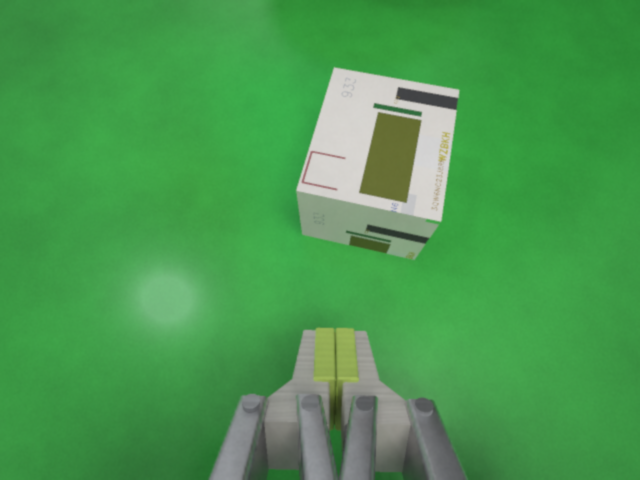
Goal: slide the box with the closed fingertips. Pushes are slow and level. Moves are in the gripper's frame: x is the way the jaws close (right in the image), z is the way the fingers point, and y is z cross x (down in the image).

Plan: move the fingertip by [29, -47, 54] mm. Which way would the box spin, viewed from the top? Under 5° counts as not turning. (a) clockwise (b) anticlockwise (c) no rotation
b
